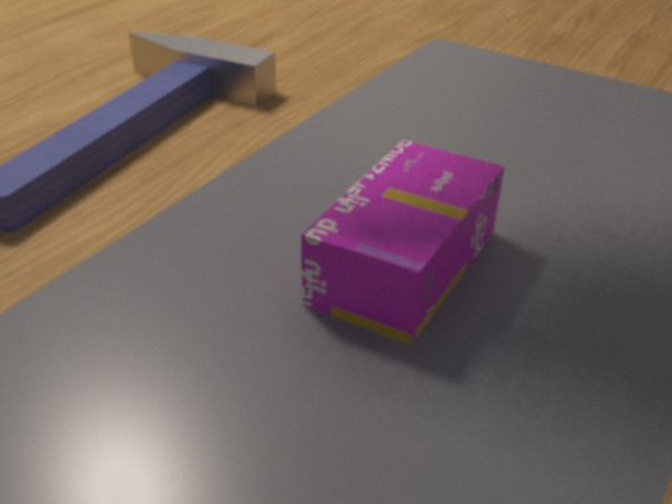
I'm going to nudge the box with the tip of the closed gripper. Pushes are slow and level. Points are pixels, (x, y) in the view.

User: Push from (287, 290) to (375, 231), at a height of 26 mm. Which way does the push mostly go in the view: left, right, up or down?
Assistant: right

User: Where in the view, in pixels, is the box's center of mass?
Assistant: (407, 233)

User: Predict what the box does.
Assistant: It slides along with almost no turn.
